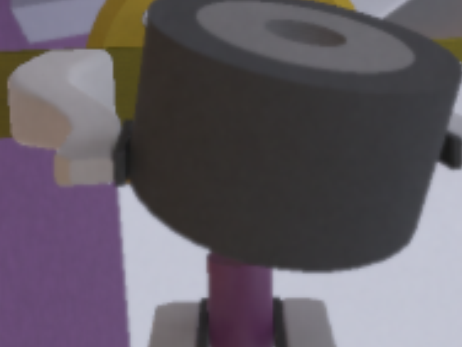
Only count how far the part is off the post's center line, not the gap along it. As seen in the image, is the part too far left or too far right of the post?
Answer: Too far right

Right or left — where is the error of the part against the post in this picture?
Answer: Right

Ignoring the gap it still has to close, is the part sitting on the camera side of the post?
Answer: Yes

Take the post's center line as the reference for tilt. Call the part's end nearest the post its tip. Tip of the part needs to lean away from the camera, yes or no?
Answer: No

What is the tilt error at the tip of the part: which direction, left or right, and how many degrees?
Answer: Left, 11°

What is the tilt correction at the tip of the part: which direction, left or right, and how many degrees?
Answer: Right, 11°

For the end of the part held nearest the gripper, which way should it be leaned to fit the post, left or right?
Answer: left
